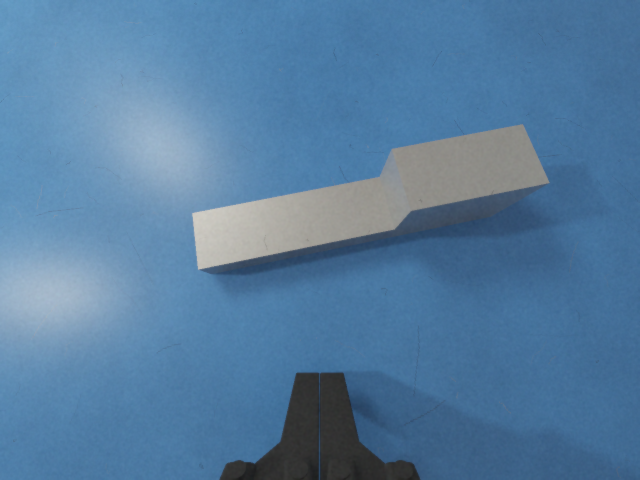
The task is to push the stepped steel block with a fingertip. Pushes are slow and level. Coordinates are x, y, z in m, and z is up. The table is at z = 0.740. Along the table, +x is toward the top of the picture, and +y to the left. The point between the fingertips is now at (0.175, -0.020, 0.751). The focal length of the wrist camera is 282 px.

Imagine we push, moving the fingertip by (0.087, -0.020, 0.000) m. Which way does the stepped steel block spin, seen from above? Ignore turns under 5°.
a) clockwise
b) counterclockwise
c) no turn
a
